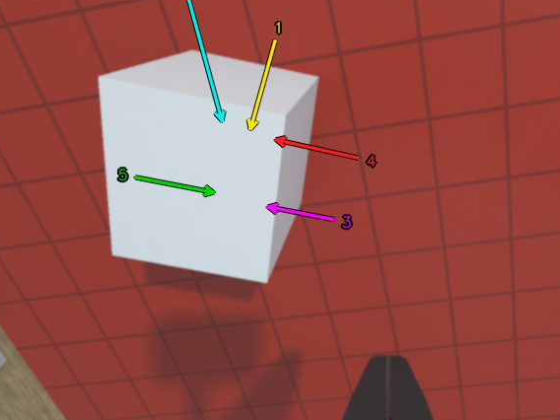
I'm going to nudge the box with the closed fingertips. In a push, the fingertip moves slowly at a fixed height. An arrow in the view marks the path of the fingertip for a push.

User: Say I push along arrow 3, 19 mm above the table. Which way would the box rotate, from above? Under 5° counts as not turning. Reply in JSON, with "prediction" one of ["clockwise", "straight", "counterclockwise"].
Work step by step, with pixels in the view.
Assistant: The push goes from (333, 219) to (268, 206).
In the view, it goes mostly left.
The center of mass is at (226, 156). Projected to the push's height, it's at (241, 141).
The push's line passes below the center of mass.
Pushing left, below the center of mass, turns it clockwise.
Answer: {"prediction": "clockwise"}
